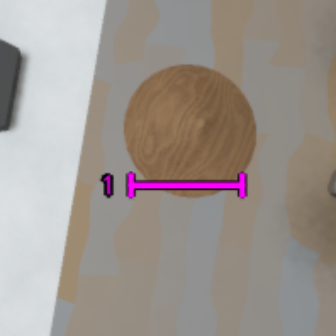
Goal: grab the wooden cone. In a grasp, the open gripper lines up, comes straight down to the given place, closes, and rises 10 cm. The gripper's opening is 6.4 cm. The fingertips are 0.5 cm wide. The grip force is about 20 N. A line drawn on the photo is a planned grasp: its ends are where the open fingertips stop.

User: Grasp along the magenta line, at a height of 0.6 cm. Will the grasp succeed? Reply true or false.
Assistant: false
